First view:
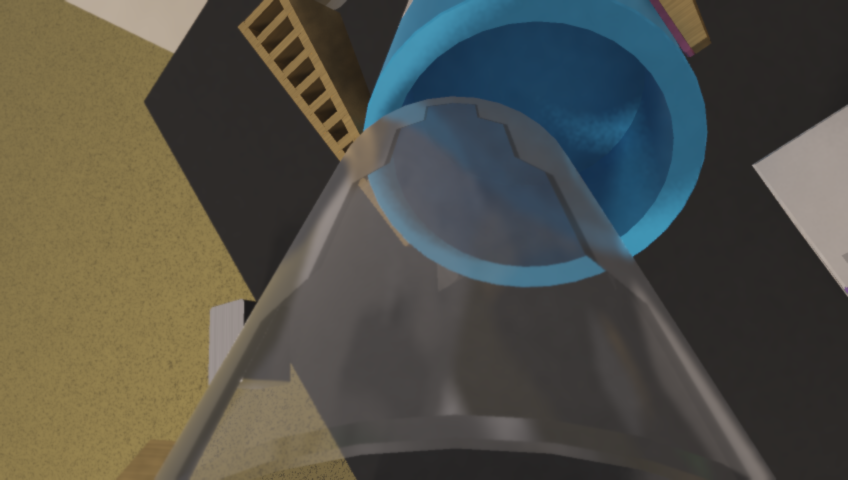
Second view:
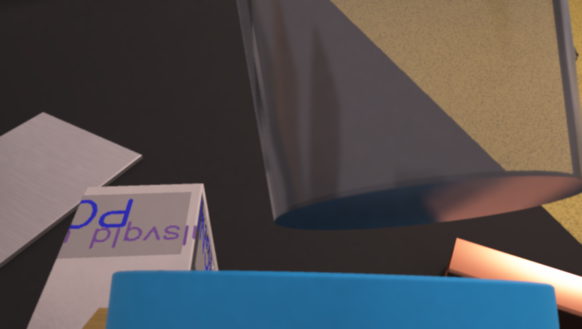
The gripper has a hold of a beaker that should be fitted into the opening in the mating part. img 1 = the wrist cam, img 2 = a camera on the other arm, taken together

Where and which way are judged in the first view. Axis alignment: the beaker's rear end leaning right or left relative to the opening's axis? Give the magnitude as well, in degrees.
Right, 4.2°
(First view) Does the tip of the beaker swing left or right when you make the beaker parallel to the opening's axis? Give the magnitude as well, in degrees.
Right, 4.2°
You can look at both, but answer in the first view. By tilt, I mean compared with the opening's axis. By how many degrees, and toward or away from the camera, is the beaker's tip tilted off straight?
4.6 degrees, away from the camera.
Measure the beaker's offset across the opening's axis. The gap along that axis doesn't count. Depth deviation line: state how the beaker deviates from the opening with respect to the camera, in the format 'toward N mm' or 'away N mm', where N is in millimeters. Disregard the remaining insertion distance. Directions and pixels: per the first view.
away 7.4 mm
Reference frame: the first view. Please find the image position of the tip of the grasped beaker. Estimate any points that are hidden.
(454, 217)
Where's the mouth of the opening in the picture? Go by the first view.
(529, 158)
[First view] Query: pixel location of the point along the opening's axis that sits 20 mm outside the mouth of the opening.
(531, 210)
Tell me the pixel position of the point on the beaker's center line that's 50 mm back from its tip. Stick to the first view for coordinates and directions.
(456, 386)
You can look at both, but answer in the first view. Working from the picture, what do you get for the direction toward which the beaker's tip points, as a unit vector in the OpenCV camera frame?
[0.03, -0.52, 0.85]
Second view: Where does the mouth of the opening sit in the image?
(325, 280)
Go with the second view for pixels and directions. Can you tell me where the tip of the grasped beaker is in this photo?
(420, 210)
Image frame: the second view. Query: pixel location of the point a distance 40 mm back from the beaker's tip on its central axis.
(391, 12)
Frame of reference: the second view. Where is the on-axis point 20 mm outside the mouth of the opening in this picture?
(326, 173)
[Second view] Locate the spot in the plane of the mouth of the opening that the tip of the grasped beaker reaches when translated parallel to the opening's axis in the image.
(423, 282)
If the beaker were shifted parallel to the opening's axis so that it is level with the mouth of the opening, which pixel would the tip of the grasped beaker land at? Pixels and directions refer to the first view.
(457, 185)
